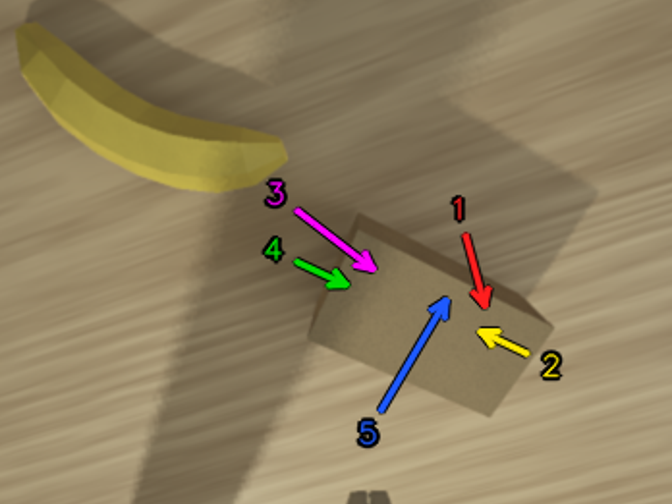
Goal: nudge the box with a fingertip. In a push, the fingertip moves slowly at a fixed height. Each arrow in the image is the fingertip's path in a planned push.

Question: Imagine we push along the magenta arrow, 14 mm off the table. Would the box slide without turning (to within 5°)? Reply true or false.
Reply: true

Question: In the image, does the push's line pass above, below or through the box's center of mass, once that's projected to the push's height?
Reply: Through it

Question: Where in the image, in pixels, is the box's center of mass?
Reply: (423, 313)

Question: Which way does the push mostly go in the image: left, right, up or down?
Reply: right
